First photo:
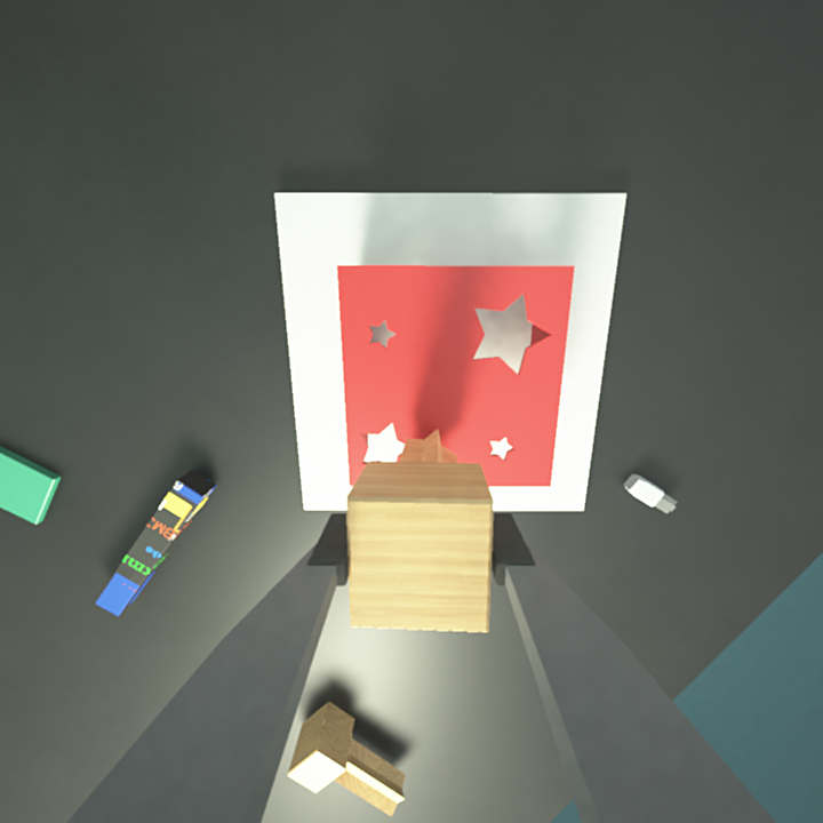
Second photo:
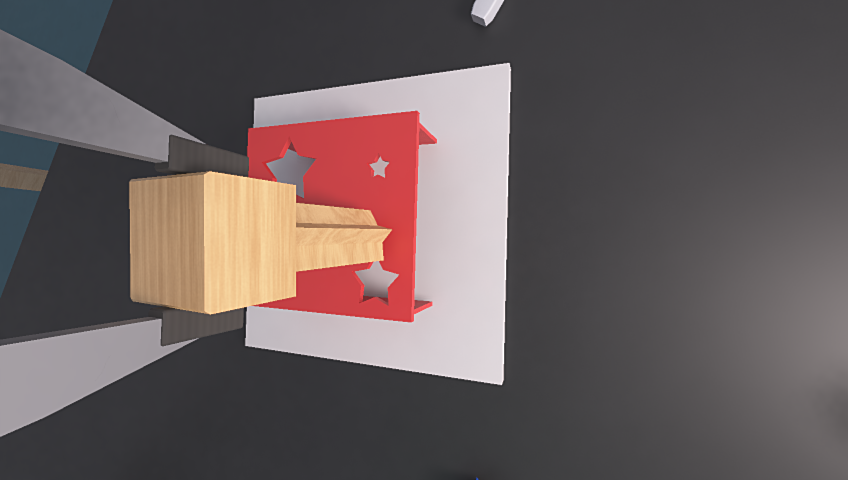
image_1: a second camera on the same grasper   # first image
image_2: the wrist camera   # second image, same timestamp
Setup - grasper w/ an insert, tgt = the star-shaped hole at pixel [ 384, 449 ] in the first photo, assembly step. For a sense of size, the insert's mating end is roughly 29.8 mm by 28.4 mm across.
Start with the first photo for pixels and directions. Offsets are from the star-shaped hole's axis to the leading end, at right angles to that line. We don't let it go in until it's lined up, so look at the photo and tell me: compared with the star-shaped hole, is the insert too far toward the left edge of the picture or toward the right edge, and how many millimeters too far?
Toward the right edge, 26.1 mm

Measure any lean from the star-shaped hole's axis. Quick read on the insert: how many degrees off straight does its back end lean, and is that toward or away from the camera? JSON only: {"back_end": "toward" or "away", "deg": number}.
{"back_end": "toward", "deg": 6}

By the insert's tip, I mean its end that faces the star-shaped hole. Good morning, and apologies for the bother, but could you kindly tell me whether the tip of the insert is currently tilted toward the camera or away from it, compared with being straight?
Away

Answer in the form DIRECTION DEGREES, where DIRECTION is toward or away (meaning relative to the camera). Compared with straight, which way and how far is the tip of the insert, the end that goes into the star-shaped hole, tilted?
away 6

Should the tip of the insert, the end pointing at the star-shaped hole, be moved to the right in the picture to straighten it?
No
